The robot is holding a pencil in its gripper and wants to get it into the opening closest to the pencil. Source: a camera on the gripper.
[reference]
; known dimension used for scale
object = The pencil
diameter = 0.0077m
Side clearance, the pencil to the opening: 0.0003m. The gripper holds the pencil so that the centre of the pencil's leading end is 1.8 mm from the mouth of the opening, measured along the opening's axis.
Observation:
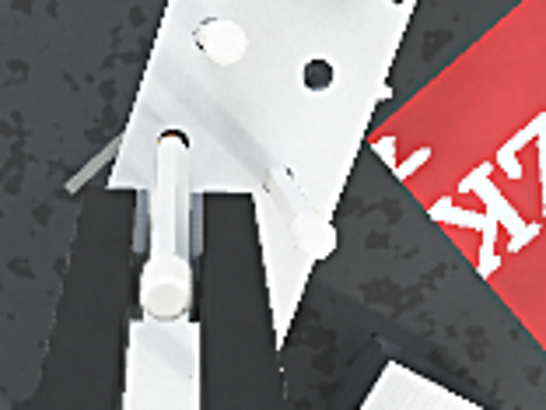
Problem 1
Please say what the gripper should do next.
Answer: Swing the pencil's back end 7.1 degrees toward the top of the picture, pivoting on its leading end. Move the pencil 3.4 mm toward the bottom of the picture. Then push it straight in.
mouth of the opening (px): (173, 144)
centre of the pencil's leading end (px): (172, 132)
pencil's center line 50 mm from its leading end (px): (169, 191)
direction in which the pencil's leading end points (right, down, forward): [-0.03, -0.36, 0.93]
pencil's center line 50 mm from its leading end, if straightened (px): (171, 161)
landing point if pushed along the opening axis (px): (172, 131)
